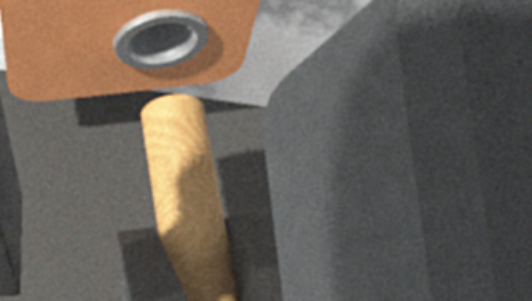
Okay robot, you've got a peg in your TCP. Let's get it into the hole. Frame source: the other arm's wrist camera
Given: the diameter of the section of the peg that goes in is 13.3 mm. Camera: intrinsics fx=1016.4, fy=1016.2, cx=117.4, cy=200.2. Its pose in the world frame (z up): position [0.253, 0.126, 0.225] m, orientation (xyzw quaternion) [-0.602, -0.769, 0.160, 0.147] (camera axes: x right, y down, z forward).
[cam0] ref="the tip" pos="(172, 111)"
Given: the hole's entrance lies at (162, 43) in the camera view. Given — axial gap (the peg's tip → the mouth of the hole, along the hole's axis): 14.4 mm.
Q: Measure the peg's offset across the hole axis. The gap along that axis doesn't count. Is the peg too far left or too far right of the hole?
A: left

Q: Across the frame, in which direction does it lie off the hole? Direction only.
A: left

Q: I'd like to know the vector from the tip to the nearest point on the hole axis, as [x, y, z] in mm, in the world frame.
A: [0.0, -0.1, 4.1]

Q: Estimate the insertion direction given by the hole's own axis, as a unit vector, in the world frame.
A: [-0.93, -0.37, 0.00]

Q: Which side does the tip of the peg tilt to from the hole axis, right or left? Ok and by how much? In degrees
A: 1.4° right

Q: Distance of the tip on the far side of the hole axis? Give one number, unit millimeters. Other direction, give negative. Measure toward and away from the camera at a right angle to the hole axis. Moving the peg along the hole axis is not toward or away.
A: 4.0

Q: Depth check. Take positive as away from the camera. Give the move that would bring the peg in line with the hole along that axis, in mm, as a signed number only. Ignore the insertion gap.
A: -4.0

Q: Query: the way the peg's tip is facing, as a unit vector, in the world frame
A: [-0.94, -0.35, -0.02]

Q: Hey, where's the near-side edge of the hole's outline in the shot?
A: (158, 26)

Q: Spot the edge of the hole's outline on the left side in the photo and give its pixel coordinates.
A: (130, 50)

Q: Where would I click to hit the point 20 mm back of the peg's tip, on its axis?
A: (186, 195)

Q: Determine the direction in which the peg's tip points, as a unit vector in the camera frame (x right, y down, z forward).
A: [-0.12, -0.89, 0.43]

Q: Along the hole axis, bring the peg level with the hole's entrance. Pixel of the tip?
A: (161, 54)

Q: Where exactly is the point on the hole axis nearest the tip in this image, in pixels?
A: (173, 101)

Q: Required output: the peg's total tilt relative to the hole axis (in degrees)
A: 1.9
